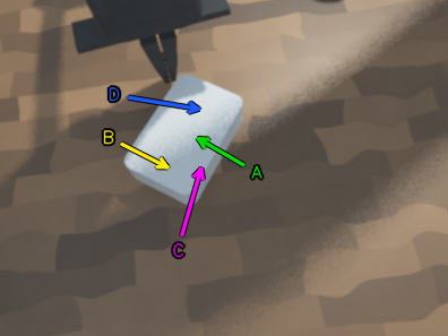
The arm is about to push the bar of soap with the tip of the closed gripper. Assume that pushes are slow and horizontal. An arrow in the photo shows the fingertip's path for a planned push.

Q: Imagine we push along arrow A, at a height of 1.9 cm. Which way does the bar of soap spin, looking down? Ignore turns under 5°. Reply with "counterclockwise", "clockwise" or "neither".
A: neither
